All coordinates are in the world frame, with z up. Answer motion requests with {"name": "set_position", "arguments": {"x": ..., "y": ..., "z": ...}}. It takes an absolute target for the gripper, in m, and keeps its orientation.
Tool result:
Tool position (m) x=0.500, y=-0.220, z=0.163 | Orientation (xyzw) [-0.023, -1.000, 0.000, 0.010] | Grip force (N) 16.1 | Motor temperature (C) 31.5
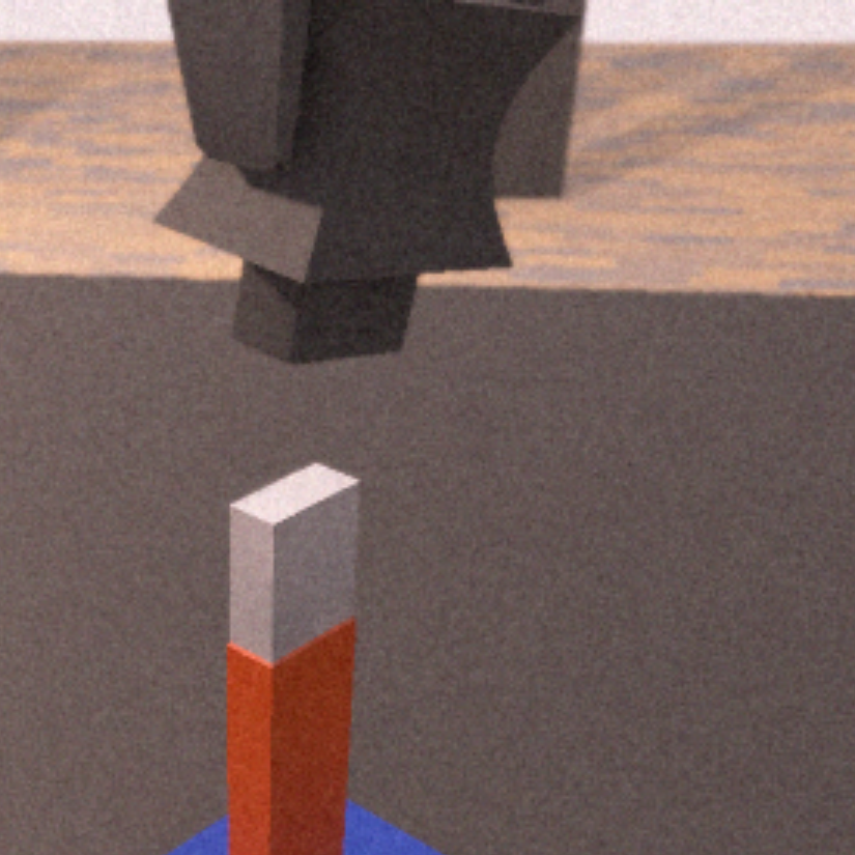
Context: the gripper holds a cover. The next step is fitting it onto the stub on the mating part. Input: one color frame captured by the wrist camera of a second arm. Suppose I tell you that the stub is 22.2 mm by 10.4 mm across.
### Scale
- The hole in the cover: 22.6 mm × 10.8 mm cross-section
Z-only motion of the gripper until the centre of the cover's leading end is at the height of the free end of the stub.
{"name": "set_position", "arguments": {"x": 0.500, "y": -0.220, "z": 0.135}}
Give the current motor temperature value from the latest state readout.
31.5 C
